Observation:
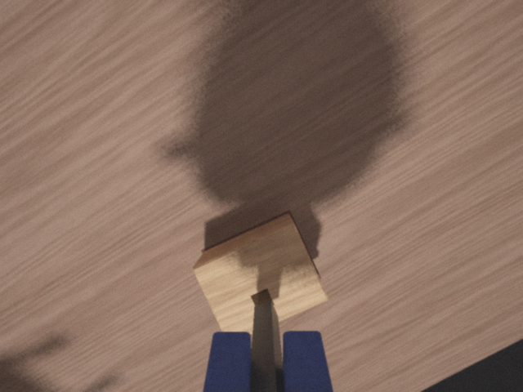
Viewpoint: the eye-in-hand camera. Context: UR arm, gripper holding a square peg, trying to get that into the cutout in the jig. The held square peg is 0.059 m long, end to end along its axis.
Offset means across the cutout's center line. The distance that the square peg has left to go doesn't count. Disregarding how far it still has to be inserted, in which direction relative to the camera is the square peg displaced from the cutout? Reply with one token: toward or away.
away
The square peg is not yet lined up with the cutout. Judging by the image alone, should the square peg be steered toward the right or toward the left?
Toward the left
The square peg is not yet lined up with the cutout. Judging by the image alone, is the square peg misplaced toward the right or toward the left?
Toward the right
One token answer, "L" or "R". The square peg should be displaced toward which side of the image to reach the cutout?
L
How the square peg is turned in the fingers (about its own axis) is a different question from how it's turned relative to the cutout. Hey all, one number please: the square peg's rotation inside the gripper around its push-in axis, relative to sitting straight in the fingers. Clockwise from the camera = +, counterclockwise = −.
-21.4°
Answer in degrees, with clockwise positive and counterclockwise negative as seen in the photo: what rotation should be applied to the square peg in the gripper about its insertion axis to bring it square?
+21.4°
